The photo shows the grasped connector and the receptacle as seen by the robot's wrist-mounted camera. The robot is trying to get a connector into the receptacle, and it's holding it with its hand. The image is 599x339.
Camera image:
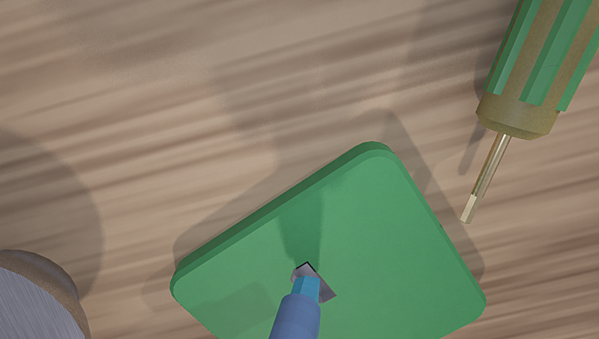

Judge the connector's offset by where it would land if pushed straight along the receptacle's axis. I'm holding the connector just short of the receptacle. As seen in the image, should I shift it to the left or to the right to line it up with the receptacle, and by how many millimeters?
To the right, 1.7 mm
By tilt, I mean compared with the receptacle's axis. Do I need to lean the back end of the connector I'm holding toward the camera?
Yes.
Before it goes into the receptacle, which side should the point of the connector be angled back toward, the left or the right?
It should be angled back toward the left.
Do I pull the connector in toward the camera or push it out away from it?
Push it out away from the camera, 4.7 mm.
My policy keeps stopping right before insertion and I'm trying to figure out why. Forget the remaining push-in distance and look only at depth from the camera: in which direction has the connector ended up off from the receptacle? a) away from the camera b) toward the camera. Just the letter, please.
b
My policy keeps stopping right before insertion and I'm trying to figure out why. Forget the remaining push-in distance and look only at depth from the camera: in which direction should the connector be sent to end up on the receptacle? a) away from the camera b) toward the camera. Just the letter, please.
a
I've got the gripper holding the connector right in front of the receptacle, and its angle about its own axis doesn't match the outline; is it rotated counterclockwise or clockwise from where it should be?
It's rotated 37° clockwise from where it should be.
